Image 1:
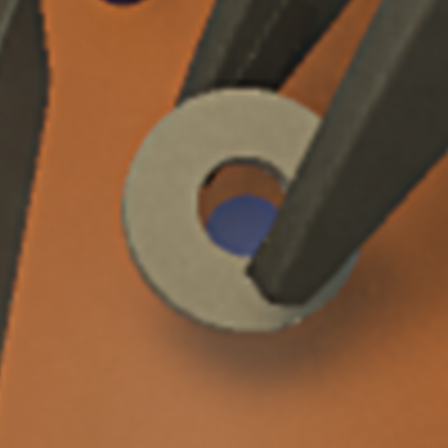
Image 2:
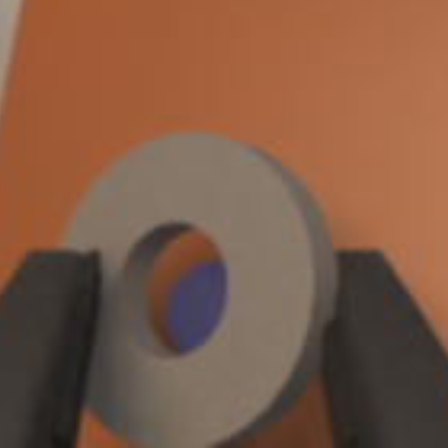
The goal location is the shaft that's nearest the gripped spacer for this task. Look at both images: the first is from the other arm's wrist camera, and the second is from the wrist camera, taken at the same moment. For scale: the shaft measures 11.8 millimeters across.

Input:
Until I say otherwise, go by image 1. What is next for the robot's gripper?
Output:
Tilt the gripped spacer's tail end 10.9° to the left and 16.0° away from the viewer, pivoting on its leading end. Shift the gripped spacer 1.1 mm to the right. Then guide it straight on.
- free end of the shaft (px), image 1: (246, 230)
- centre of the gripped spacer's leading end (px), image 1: (240, 214)
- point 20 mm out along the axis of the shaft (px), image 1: (253, 156)
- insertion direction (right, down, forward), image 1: [-0.07, 0.59, 0.81]
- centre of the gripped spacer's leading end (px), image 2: (199, 294)
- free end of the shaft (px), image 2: (216, 312)
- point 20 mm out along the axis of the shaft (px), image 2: (149, 286)
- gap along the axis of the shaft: 5.7 mm
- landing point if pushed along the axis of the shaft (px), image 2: (215, 300)
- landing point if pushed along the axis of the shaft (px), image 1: (239, 234)
